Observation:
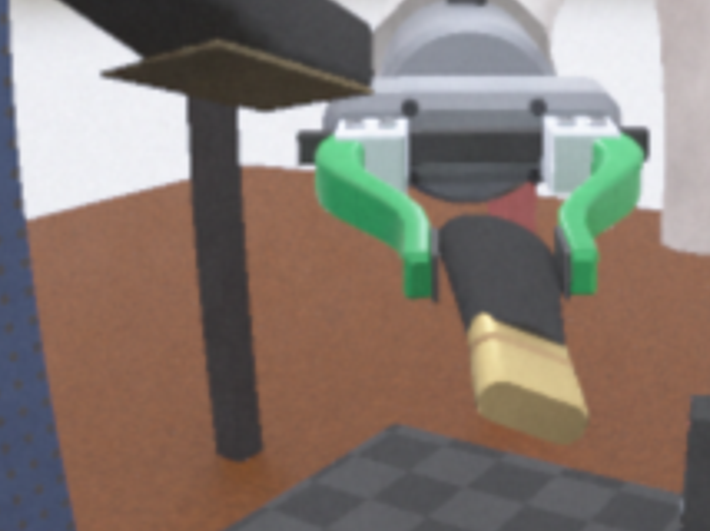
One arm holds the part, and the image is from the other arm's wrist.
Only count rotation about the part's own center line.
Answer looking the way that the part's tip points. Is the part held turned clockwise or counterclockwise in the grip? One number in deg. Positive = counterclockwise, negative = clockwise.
23.5
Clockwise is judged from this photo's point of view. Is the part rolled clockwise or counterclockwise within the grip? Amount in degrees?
23.5 degrees clockwise
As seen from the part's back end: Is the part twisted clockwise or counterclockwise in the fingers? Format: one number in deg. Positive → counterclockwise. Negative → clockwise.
23.5
